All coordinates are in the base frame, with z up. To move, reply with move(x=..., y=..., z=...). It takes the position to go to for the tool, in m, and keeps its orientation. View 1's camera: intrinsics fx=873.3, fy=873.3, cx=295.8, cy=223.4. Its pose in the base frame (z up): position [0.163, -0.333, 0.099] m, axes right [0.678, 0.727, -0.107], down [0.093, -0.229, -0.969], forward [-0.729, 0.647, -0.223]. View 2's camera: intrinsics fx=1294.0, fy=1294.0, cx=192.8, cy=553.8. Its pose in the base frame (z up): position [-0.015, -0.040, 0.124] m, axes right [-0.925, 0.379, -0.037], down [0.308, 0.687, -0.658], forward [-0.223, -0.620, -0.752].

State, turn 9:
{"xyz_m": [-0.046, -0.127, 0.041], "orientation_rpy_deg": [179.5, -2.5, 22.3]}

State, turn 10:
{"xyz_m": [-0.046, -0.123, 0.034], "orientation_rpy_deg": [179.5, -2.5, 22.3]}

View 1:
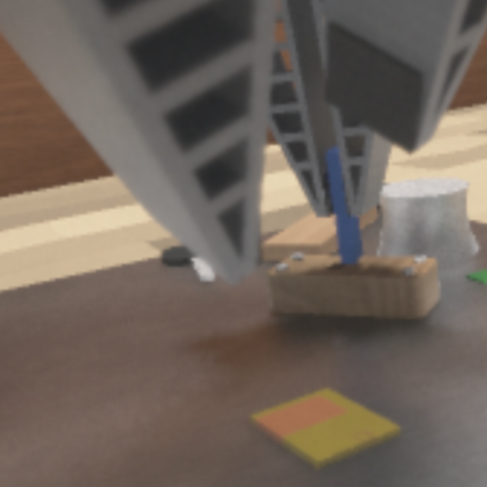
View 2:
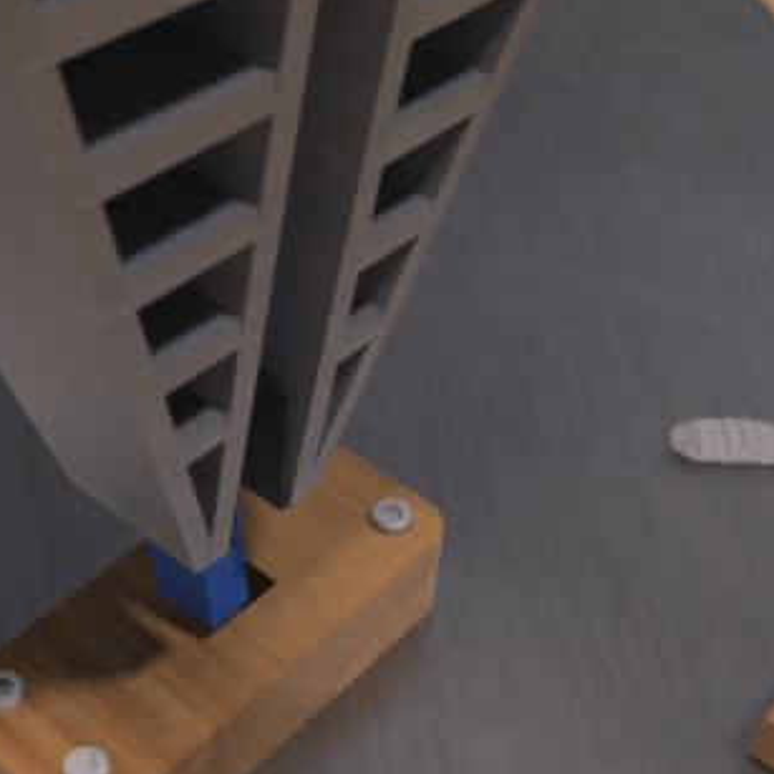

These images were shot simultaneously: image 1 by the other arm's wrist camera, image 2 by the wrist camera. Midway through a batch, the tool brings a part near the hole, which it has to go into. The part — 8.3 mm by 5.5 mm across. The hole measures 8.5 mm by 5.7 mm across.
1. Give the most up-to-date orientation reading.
[179.5, -2.5, 22.3]
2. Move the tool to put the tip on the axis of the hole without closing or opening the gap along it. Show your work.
Now at [-0.046, -0.123, 0.034]
Move by [-0.005, -0.003, 0.000]
x: -0.046 - 0.005 = -0.051
y: -0.123 - 0.003 = -0.126
z: 0.034 + 0.000 = 0.034
=> move(x=-0.051, y=-0.126, z=0.034)
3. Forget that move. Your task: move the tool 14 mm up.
move(x=-0.046, y=-0.123, z=0.048)
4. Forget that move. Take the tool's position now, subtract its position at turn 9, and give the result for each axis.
[0.000, 0.004, -0.007]
